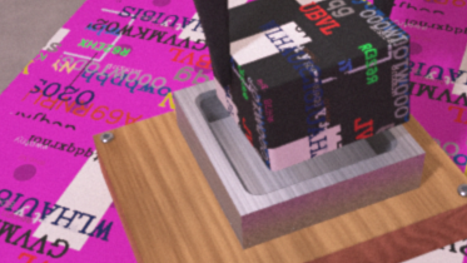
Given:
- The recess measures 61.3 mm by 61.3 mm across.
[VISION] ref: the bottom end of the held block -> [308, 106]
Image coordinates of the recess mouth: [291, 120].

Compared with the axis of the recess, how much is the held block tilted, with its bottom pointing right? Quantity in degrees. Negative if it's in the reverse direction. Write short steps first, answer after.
Bottom at [308, 106]
30 mm back along its center line: [302, 43]
If it were straight, that would be at [309, 47]
The difference has a component of 7.6 px left
At about 2.66 px/mm, that's 7.6 / 2.66 = 2.9 mm
Its upper end leans asin(2.9 / 30) = 6° that way, so its bottom points right
Final answer: 6

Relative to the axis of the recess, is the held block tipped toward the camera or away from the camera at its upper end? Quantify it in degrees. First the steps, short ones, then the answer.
Bottom at [308, 106]
30 mm back along its center line: [302, 43]
If it were straight, that would be at [309, 47]
The difference has a component of 3.9 px away from the camera
At about 1.61 px/mm, that's 3.9 / 1.61 = 2.4 mm
Its upper end leans asin(2.4 / 30) = 5° that way, so its bottom points toward the camera
Final answer: 5 degrees away

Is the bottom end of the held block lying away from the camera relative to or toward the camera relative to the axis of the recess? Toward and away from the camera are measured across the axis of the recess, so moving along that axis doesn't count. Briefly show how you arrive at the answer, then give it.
Bottom at [308, 106], recess at [291, 120]
Gap along the axis ≈ 6.5 mm
Pushed straight in, it lands at [308, 118]
Its miss has a component of 2.4 px away from the camera
Scale that way ≈ 1.65 px/mm
Offset = 2.4 / 1.65 = 1.5 mm
Final answer: away

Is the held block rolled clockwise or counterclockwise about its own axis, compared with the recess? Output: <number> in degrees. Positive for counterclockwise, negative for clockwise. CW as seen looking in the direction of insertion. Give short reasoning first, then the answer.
Across its bottom, its midline runs from [241, 130] to [374, 82]
Matched to the recess, that would run from [241, 130] to [374, 82]
So it's rolled about 0°
Final answer: 0

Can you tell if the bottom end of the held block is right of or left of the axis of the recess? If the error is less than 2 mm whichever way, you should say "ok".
right

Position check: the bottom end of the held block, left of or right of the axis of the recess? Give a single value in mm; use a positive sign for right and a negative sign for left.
6.8

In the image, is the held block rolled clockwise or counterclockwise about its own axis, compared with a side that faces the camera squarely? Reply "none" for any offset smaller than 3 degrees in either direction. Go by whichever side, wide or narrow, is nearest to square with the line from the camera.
counterclockwise
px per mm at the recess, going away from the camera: 1.7
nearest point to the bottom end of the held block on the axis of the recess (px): [291, 108]
